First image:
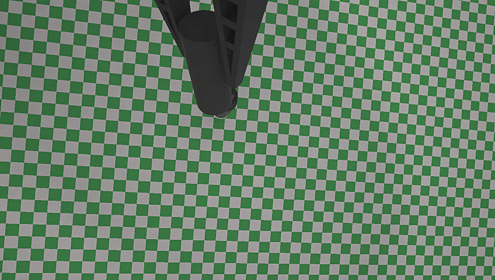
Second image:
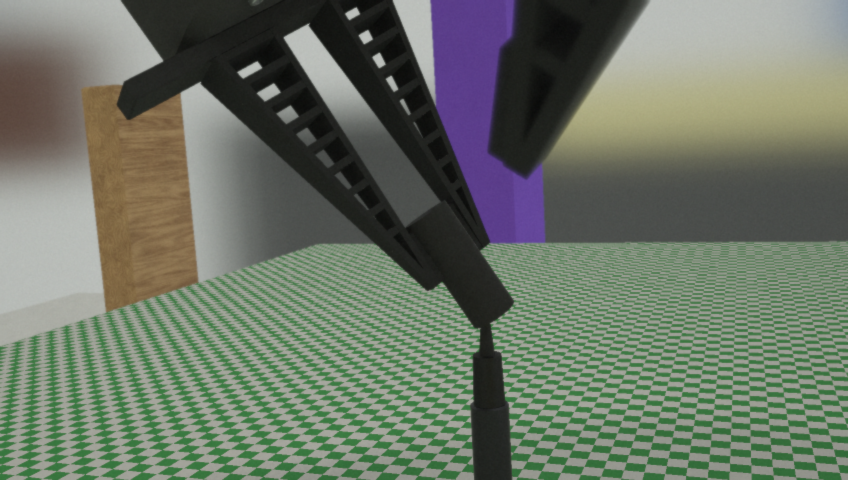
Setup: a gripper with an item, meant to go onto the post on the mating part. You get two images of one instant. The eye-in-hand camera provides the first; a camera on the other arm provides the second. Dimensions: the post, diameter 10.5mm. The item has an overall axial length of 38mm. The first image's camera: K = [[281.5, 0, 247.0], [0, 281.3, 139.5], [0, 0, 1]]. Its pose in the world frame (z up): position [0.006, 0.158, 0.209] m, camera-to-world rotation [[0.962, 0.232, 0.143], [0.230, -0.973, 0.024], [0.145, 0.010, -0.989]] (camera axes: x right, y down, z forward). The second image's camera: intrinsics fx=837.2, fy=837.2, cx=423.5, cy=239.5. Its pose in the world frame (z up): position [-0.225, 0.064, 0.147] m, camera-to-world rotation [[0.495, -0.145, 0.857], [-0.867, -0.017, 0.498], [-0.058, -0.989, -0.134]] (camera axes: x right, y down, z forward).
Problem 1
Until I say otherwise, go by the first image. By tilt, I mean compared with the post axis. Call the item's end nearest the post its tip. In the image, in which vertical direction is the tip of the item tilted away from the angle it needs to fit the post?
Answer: Down
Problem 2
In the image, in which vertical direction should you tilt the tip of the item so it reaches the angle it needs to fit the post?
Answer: Up
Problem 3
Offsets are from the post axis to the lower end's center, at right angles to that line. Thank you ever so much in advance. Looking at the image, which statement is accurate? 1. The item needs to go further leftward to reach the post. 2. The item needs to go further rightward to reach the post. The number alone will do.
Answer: 2
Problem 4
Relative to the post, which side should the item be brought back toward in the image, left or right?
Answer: Right
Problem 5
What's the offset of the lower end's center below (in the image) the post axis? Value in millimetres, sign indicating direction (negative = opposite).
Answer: 4.6
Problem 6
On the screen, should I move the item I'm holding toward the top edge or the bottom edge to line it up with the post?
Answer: top
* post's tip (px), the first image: (230, 92)
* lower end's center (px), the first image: (214, 101)
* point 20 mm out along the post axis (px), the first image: (234, 83)
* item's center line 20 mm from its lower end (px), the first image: (209, 67)
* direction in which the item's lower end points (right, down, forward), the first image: [0.00, 0.50, 0.87]
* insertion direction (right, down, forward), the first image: [-0.14, -0.01, 0.99]
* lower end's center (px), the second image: (494, 314)
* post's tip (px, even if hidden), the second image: (485, 321)
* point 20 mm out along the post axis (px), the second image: (482, 260)
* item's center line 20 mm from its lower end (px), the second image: (458, 262)
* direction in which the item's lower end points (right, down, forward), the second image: [0.57, 0.82, 0.09]
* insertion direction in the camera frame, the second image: [0.06, 0.99, 0.13]
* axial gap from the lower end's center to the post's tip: 3.9 mm
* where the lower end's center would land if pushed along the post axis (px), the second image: (495, 327)
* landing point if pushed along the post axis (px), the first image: (214, 102)
